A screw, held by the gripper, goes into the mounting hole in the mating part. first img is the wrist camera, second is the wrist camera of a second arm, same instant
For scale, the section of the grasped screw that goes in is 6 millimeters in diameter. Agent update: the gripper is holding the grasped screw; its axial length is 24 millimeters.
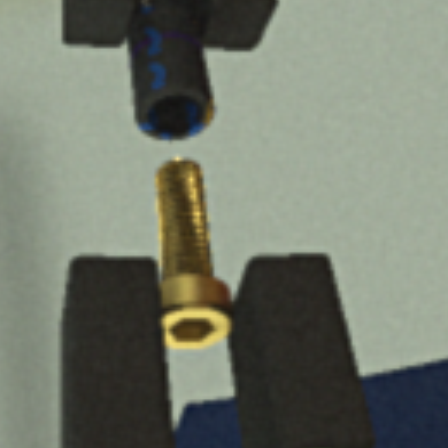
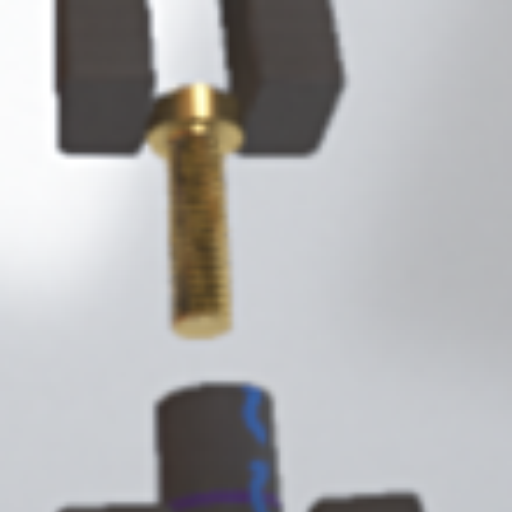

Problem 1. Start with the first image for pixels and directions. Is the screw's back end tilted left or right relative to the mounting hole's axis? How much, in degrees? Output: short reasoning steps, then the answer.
Tip at [178, 172]
20 mm back along its center line: [189, 297]
If it were straight, that would be at [195, 298]
The difference has a component of 5.6 px left
At about 9.15 px/mm, that's 5.6 / 9.15 = 0.6 mm
Its back end leans asin(0.6 / 20) = 2° that way, so its tip points right
Answer: 2° left

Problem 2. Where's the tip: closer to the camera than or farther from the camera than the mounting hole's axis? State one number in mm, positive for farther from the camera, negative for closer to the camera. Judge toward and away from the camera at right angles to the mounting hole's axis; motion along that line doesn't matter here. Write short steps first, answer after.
The first image: tip at [178, 172], mounting hole at [175, 115]
The second image: tip at [201, 329], mounting hole at [213, 400]
Let g be the gap along the axis, d the offset away from the first image's camera, and s the offset to the right in the first image
s ≈ -0.5 mm
In the first image it looks 7.4 mm out along the axis: 0.7 g + 0.72 d = 7.4
In the second image it looks 6.7 mm out along the axis: 0.94 g - 0.31 d + 0.14 s = 6.7
Solving: g = 8.0 mm, d = 2.5 mm
Answer: 2.5
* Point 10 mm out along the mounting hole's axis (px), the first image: [182, 170]
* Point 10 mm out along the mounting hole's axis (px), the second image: [205, 297]
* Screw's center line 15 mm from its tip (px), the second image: [196, 187]
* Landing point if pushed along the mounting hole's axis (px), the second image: [207, 410]
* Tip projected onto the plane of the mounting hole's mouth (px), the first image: [173, 129]
